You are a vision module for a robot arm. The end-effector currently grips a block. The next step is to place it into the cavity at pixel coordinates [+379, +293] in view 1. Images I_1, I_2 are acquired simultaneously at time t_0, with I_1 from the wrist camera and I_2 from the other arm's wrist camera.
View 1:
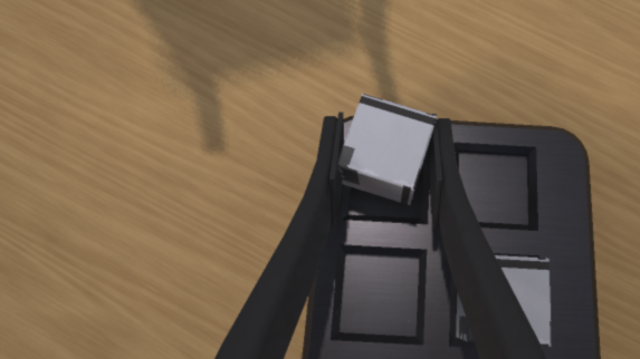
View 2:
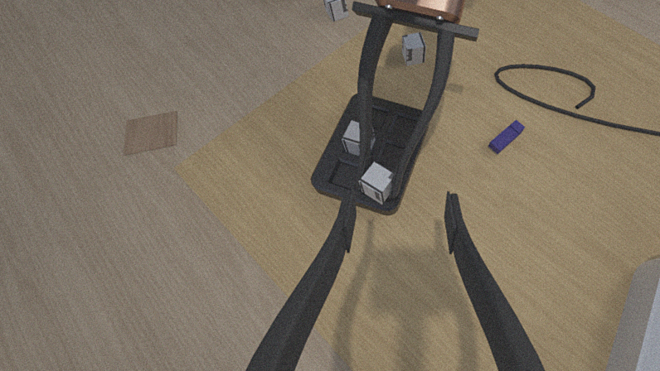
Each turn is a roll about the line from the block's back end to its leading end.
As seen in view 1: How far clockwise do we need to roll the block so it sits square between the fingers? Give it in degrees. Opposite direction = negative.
-16.9
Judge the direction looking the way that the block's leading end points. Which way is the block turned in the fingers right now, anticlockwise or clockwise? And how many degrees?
16.9° clockwise
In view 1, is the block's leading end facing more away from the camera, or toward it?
Away
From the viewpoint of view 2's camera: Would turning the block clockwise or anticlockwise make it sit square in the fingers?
Anticlockwise
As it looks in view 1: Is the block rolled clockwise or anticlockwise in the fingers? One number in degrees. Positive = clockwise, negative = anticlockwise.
+16.9
